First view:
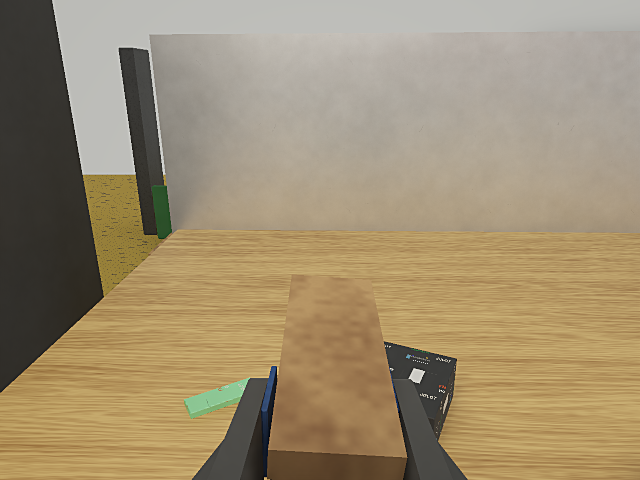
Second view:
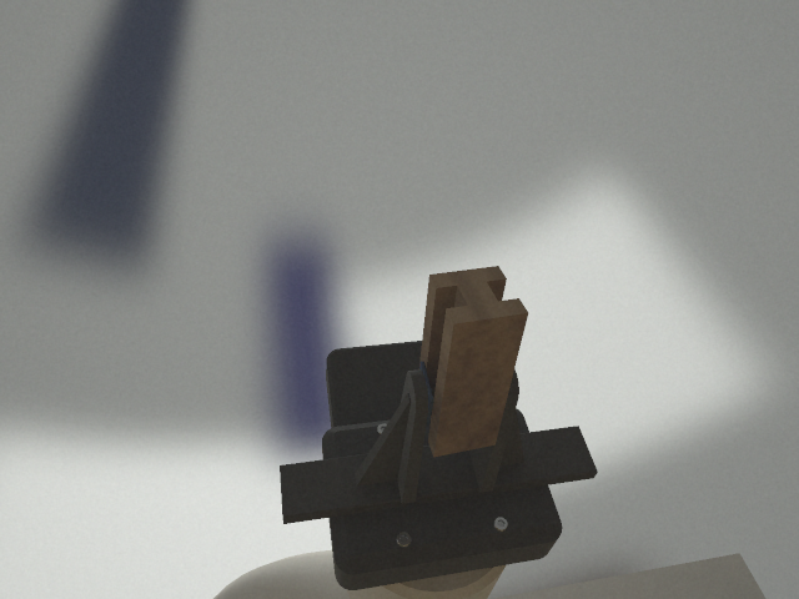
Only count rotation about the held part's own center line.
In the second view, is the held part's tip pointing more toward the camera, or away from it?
toward

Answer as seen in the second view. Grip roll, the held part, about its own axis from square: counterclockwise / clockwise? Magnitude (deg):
5° counterclockwise

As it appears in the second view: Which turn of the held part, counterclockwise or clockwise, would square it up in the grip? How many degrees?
5° clockwise
